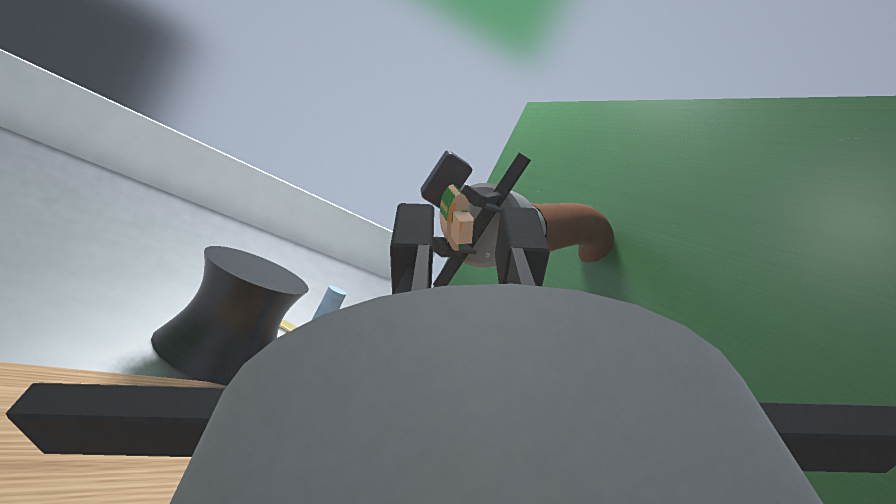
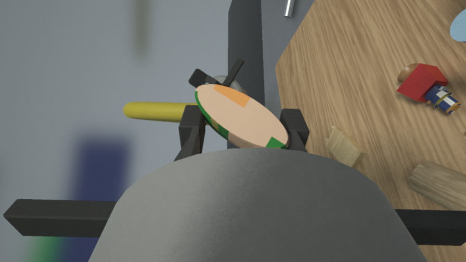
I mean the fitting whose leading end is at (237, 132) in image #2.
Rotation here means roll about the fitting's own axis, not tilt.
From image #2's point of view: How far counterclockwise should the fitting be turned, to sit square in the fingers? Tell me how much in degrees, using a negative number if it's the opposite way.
+30
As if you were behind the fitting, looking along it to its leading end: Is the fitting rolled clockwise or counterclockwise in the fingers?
Clockwise
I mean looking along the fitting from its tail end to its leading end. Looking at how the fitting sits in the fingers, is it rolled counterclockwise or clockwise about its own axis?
Clockwise
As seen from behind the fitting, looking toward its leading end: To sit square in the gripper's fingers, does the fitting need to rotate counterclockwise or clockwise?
Counterclockwise
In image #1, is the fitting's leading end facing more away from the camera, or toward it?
Toward
